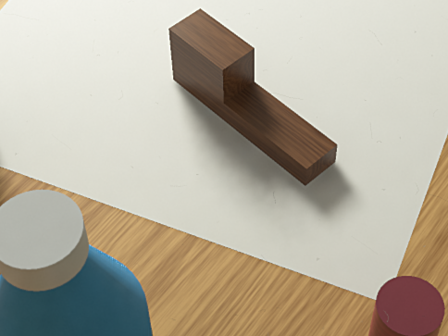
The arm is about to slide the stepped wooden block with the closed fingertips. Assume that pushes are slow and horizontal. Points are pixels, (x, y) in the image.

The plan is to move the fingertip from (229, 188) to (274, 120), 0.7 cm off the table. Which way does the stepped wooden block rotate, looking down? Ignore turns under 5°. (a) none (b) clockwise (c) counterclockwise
c
